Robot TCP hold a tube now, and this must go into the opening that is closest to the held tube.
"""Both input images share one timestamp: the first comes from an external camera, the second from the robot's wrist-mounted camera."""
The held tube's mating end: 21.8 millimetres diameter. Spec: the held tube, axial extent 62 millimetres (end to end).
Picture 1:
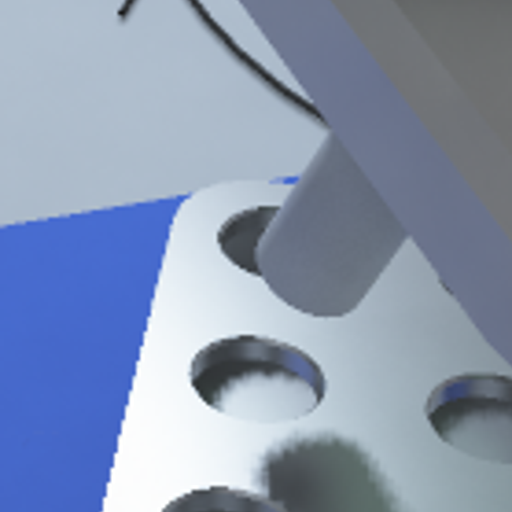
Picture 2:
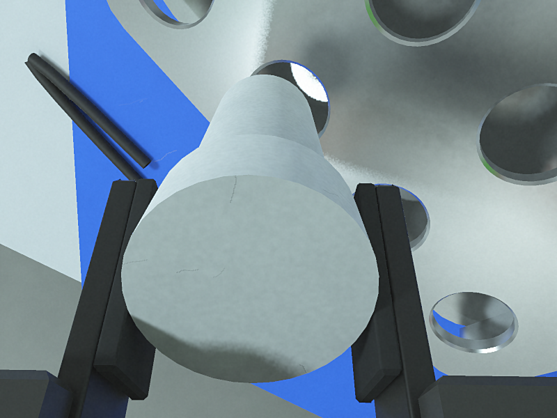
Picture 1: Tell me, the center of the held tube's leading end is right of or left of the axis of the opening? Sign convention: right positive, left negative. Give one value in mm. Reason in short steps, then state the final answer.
Tip at [308, 272], opening at [257, 378]
Gap along the axis ≈ 25.6 mm
Pushed straight in, it lands at [290, 379]
Its miss has a component of 32.8 px right
Scale that way ≈ 5.26 px/mm
Offset = 32.8 / 5.26 = 6.2 mm
So: 6.2
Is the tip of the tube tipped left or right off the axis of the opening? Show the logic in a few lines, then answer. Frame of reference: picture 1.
Tip at [308, 272]
20 mm back along its center line: [354, 205]
If it were straight, that would be at [323, 183]
The difference has a component of 34.1 px right
At about 5.66 px/mm, that's 34.1 / 5.66 = 6.0 mm
Its back end leans asin(6.0 / 20) = 17° that way, so its tip points left
So: Left
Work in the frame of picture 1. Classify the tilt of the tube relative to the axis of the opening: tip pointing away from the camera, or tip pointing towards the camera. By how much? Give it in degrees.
11 deg away
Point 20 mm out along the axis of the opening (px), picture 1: [270, 295]
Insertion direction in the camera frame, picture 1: [-0.06, 0.77, 0.63]
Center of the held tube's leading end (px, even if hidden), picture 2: [264, 122]
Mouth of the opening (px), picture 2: [285, 107]
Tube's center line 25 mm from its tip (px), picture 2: [261, 162]
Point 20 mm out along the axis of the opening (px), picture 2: [259, 133]
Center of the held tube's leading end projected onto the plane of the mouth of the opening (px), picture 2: [297, 90]
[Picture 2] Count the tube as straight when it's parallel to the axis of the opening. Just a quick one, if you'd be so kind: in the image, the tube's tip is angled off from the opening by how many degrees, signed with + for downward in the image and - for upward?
+5°
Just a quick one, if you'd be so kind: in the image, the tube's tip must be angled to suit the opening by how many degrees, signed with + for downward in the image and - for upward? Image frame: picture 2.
-5°
